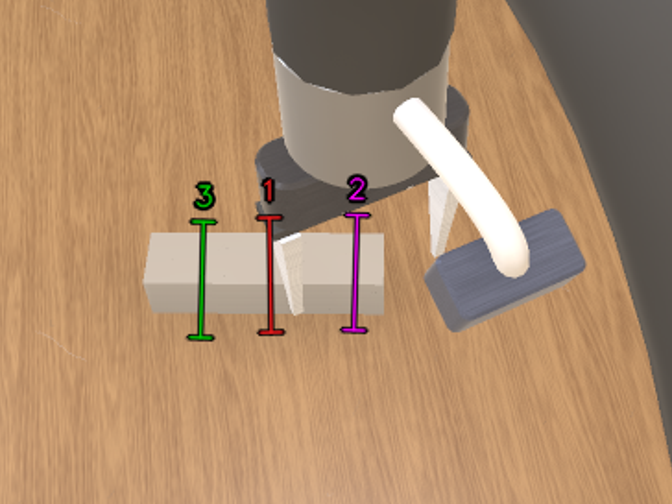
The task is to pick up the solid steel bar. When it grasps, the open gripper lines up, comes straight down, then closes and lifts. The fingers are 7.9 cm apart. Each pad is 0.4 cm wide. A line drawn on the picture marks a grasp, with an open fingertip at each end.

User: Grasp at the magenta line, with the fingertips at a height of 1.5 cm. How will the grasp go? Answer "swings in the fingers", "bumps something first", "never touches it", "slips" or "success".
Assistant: swings in the fingers
